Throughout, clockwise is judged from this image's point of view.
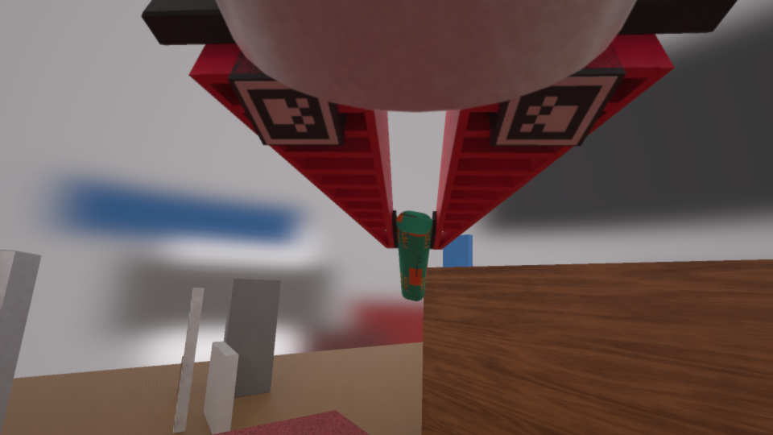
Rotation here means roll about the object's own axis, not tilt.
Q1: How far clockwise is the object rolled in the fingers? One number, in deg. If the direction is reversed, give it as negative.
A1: +11
